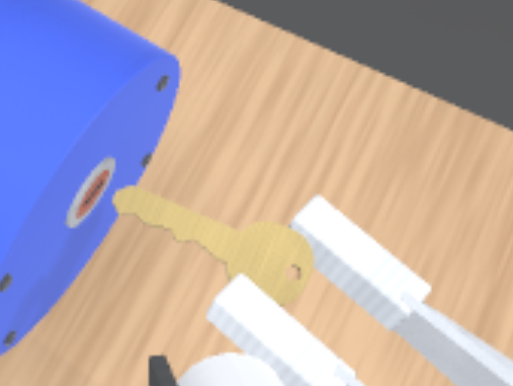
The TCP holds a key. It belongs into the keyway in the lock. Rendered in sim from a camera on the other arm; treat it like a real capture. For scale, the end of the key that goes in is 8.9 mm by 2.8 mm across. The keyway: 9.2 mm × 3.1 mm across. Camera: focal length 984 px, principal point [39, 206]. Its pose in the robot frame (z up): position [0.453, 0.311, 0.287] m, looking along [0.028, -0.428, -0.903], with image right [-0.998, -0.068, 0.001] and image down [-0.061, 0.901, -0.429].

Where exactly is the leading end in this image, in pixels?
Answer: [114, 196]
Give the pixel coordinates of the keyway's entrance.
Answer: [92, 193]
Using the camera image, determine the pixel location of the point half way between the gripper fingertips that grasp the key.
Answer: [261, 254]
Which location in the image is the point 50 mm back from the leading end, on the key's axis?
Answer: [297, 275]
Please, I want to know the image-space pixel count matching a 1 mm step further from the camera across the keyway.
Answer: 0.8
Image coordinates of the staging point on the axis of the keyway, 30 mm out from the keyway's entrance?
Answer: [191, 256]
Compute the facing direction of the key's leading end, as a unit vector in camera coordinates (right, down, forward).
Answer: [-0.91, -0.40, 0.15]
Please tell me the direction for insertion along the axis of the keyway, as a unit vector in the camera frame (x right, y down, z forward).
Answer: [-0.81, -0.53, 0.25]
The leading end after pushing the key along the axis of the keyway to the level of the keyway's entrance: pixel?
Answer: [98, 186]
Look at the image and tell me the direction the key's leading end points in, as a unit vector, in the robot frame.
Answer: [0.93, -0.36, 0.04]
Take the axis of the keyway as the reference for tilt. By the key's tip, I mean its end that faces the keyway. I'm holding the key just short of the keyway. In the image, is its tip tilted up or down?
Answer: Down
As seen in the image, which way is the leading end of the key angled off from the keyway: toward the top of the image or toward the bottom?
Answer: bottom
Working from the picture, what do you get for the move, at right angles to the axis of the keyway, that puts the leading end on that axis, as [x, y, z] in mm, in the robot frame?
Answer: [1.3, 2.1, -0.3]
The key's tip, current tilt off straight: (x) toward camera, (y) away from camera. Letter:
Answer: x
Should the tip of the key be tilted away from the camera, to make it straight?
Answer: Yes
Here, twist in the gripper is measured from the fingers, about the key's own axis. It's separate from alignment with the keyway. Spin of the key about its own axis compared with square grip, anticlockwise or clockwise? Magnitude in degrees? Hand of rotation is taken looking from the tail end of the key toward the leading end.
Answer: Unclear from this view: probably between 10° anticlockwise and 51° anticlockwise. A closer look or another angle would help.
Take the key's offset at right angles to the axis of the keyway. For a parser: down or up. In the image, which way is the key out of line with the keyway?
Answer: up
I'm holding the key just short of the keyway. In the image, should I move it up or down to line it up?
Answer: down
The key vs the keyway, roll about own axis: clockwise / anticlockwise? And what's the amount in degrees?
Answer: Unclear from this view: probably between 0° and 41° anticlockwise. I'd look again from closer, or from another side.
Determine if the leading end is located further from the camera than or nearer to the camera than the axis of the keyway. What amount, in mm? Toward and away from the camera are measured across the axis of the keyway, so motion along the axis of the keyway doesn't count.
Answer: Hard to tell from this view: probably between 11.0 mm nearer and 4.0 mm further. A closer look or another angle would help.
